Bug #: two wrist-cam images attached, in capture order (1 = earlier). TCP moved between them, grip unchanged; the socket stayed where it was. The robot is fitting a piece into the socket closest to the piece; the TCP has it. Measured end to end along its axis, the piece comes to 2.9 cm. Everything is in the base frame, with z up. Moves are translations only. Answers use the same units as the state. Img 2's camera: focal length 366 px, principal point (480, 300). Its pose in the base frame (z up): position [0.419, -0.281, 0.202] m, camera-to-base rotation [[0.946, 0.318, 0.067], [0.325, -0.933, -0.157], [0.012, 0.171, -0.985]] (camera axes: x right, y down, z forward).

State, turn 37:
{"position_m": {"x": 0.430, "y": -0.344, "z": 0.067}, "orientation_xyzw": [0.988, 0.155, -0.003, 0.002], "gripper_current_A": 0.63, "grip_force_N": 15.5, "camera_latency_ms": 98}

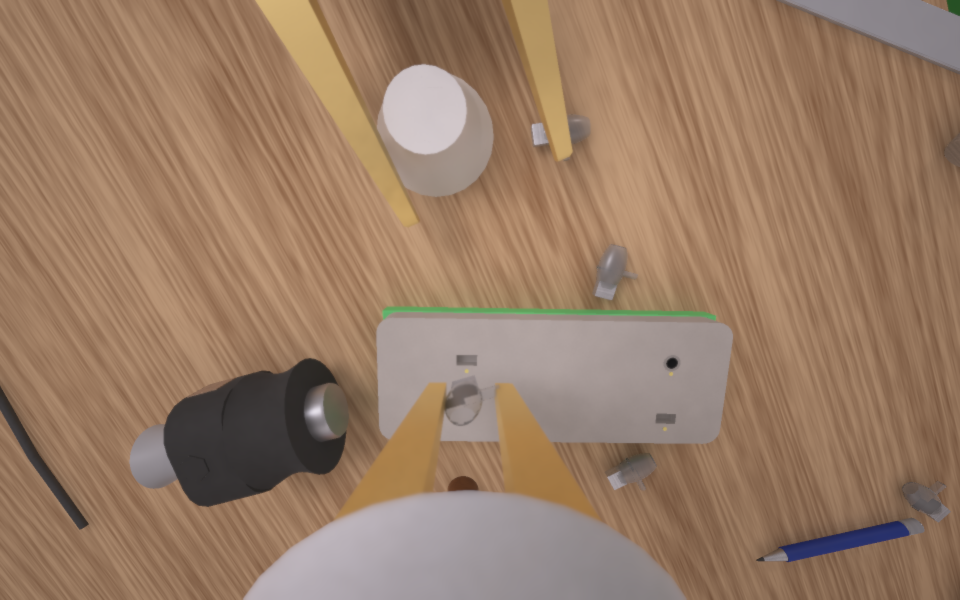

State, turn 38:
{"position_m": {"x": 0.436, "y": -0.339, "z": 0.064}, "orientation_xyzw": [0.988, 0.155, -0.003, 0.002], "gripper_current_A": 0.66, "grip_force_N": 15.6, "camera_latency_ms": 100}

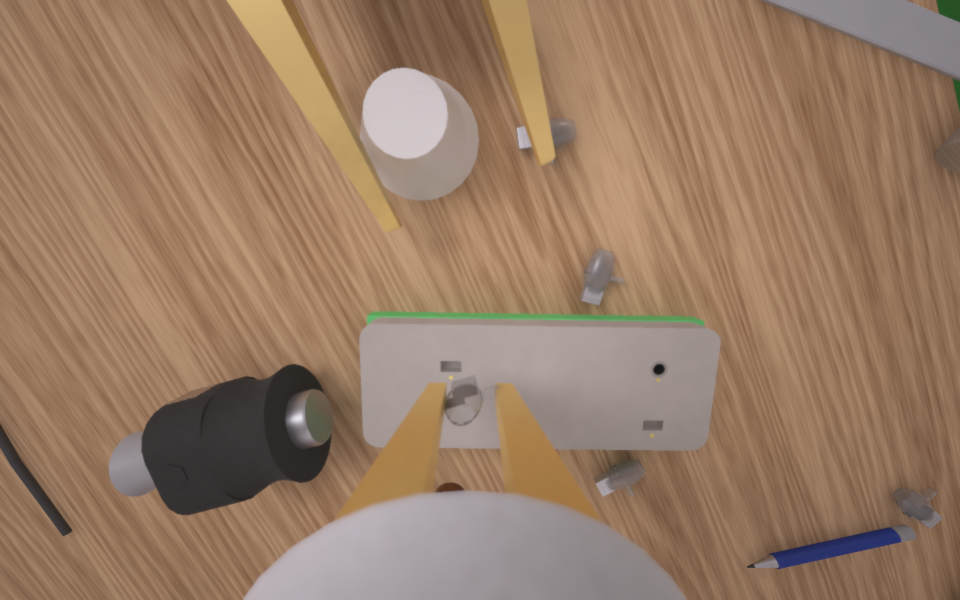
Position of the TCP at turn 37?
{"x": 0.430, "y": -0.344, "z": 0.067}
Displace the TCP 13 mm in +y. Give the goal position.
{"x": 0.436, "y": -0.326, "z": 0.064}
